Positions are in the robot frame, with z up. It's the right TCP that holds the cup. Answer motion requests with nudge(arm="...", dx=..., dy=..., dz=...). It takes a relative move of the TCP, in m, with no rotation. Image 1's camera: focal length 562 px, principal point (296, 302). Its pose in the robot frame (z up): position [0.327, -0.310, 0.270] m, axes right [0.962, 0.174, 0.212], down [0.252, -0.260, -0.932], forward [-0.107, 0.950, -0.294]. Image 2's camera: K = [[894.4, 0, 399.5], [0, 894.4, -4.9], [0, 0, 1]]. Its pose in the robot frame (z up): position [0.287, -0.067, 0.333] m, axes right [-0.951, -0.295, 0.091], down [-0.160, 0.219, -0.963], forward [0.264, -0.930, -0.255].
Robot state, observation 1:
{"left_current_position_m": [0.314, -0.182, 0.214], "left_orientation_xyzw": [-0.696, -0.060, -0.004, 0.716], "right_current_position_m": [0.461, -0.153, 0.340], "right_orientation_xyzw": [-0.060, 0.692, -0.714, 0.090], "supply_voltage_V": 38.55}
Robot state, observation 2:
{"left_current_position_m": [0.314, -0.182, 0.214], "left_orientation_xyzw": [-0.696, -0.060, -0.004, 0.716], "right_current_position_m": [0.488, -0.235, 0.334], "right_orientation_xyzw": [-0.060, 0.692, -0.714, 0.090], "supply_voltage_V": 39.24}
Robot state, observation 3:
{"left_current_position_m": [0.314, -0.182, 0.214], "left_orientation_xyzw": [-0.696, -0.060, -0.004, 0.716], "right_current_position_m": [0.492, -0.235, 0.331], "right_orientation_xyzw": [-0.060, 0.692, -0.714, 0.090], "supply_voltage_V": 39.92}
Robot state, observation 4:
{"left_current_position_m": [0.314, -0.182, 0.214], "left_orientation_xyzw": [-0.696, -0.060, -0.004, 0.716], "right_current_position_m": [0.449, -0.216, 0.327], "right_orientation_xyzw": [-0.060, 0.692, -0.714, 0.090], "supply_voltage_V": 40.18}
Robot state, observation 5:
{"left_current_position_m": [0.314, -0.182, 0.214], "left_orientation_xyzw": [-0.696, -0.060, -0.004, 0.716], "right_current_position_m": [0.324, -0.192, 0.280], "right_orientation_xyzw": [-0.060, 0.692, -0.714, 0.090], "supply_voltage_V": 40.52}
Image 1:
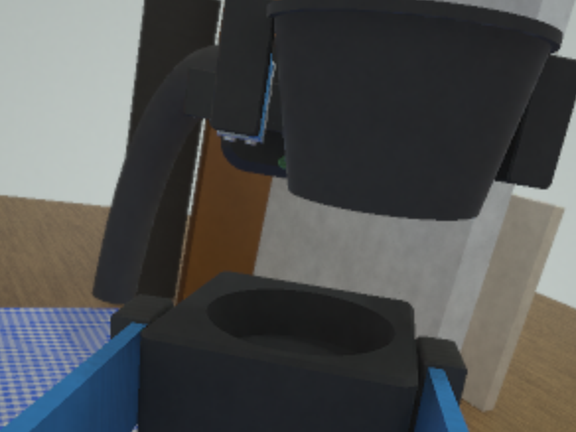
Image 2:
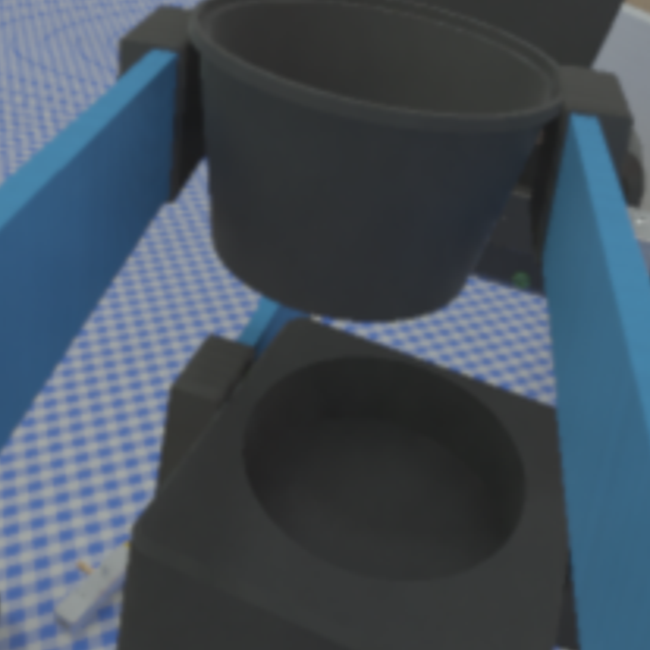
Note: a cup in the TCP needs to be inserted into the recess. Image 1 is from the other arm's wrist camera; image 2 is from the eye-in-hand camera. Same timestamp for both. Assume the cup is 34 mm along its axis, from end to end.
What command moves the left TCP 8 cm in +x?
nudge(arm="left", dx=0.080, dy=0.000, dz=0.000)

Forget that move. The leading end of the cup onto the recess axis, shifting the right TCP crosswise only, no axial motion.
nudge(arm="right", dx=-0.014, dy=0.003, dz=-0.001)
